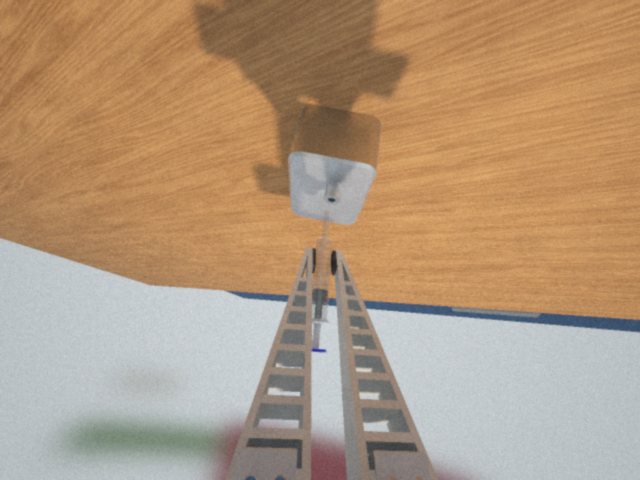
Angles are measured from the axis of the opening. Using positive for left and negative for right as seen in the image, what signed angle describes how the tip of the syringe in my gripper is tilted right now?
5°
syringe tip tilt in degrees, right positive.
-5
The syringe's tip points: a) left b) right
a
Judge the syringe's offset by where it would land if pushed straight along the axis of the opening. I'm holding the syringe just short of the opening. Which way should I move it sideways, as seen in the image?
Right.
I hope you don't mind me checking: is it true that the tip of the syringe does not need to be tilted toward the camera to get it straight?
Yes
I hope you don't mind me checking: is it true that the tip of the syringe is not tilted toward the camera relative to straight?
No
